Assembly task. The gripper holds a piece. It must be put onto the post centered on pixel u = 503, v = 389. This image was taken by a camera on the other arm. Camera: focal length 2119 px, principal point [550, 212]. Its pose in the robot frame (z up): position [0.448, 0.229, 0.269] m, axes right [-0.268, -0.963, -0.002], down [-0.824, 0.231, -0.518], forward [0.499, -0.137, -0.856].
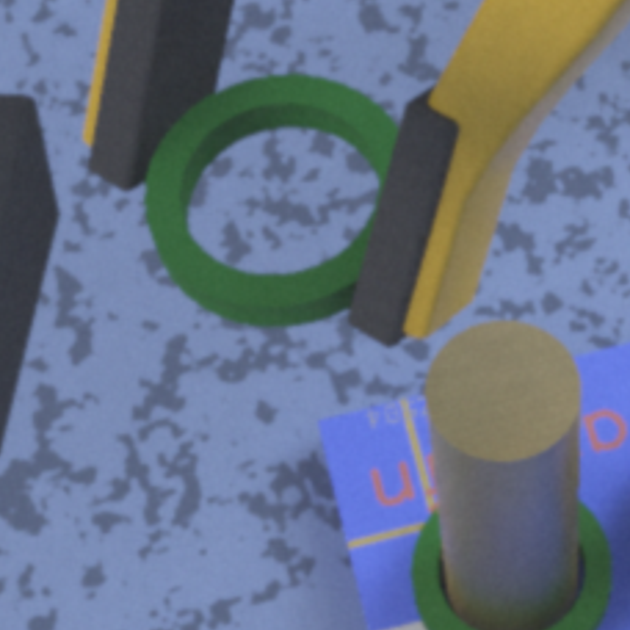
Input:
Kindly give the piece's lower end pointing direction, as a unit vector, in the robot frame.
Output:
[0.02, -0.03, -1.00]
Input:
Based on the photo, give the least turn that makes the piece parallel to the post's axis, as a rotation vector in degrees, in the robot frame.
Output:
[2, 1, 0]
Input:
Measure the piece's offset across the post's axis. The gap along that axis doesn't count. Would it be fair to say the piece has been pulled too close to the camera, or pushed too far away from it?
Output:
pushed
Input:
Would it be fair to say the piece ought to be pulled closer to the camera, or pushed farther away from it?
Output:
pulled
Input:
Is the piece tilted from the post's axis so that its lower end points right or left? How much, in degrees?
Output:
2 degrees right
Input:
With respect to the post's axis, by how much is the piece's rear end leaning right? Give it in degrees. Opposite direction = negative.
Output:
-2
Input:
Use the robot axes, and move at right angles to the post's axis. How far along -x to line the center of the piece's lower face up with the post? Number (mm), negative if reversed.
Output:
11.0
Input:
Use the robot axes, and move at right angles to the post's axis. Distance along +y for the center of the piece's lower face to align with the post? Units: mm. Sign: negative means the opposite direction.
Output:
-18.6
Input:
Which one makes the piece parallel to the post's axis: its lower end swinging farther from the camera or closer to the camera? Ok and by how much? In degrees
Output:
1 degree closer
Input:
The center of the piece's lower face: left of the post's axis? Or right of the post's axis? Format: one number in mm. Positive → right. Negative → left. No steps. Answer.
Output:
-19.8
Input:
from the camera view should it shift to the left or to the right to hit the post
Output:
to the right
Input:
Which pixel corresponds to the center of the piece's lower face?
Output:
[285, 210]
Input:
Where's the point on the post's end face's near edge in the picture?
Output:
[514, 460]
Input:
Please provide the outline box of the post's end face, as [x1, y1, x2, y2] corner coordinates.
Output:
[425, 320, 581, 460]
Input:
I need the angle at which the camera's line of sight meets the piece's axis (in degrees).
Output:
31
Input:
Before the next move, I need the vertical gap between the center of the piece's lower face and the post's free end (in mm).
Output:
28.0
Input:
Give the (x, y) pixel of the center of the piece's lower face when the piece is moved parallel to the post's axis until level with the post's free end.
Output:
[313, 343]
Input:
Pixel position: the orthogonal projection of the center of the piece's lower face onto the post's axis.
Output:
[497, 260]
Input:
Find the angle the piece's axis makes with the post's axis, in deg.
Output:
2
